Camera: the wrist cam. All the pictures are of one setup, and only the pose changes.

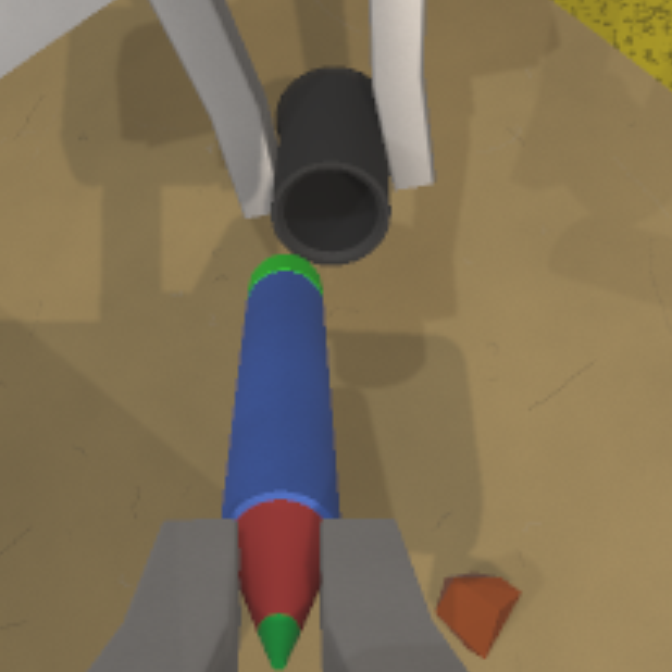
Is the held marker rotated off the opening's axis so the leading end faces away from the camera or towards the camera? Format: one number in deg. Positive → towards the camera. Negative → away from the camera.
-17
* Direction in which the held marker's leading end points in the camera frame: [-0.02, -0.47, 0.88]

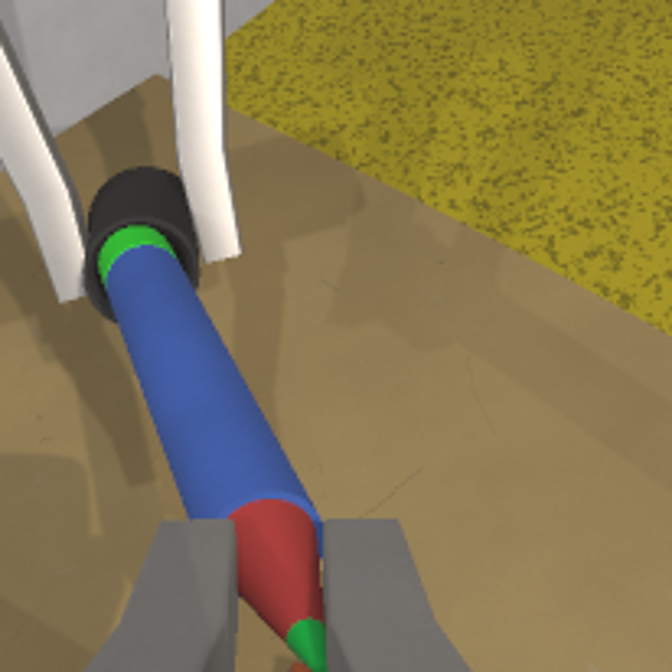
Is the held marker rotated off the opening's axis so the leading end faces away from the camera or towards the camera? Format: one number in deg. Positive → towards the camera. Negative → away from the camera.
+1
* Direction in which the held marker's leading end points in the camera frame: [-0.26, -0.50, 0.82]

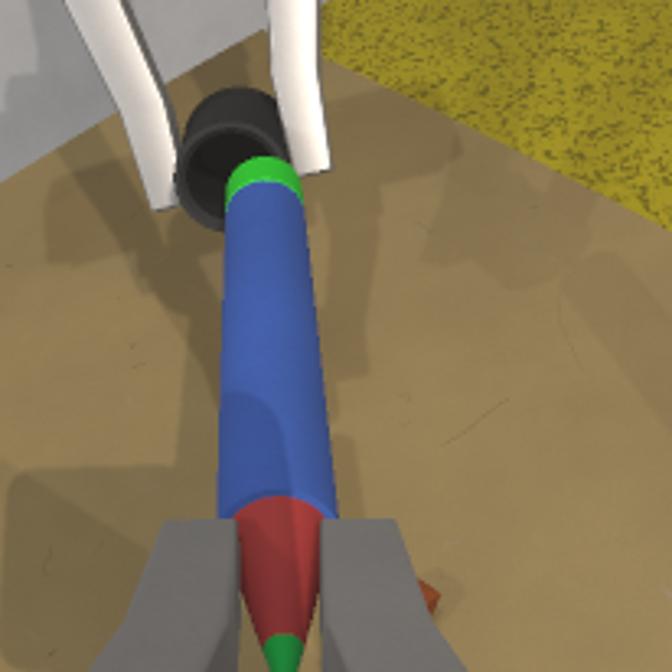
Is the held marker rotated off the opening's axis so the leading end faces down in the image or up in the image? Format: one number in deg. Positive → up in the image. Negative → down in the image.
+8
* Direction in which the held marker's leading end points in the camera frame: [-0.05, -0.61, 0.79]

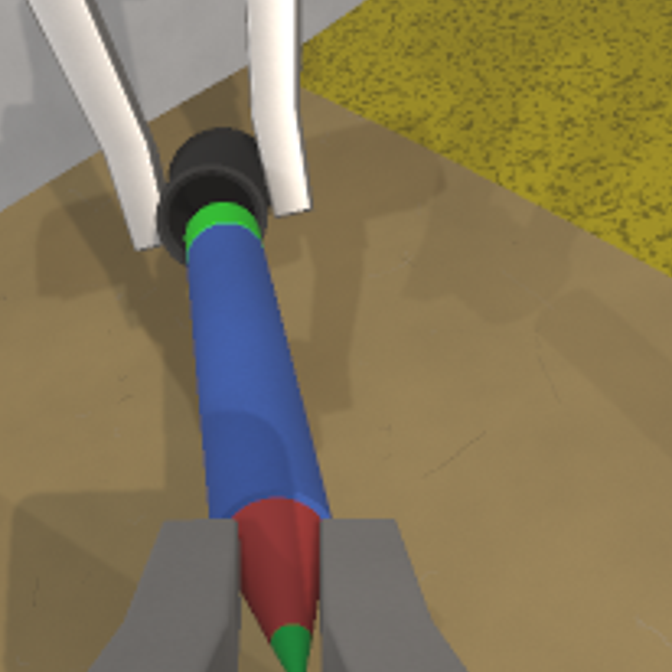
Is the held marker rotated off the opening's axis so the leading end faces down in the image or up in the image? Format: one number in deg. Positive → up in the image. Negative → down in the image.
+5
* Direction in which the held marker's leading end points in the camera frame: [-0.12, -0.54, 0.83]
